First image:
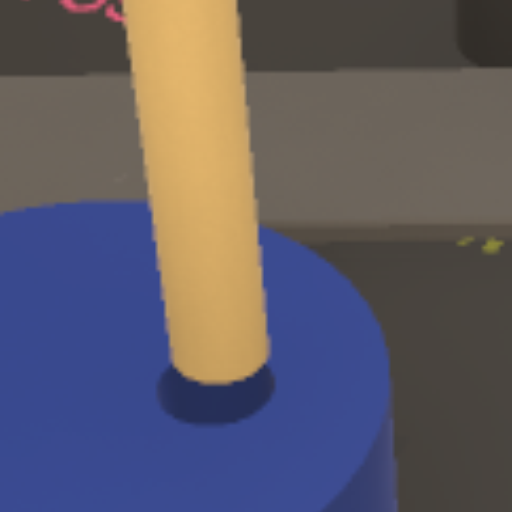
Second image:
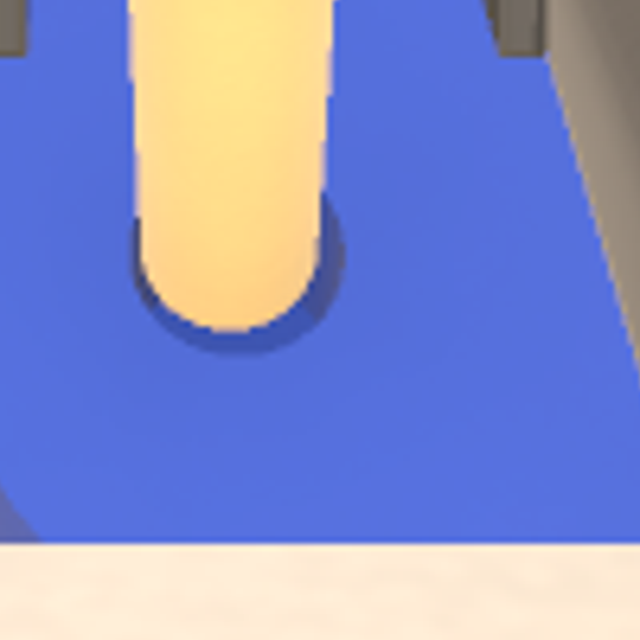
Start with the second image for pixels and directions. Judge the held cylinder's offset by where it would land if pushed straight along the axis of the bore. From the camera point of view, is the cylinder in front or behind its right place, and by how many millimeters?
In front, 1.0 mm
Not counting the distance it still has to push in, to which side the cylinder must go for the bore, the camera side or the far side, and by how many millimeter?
To the far side, 1.0 mm.
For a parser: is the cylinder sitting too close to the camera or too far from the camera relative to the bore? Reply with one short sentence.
It is too close to the camera.
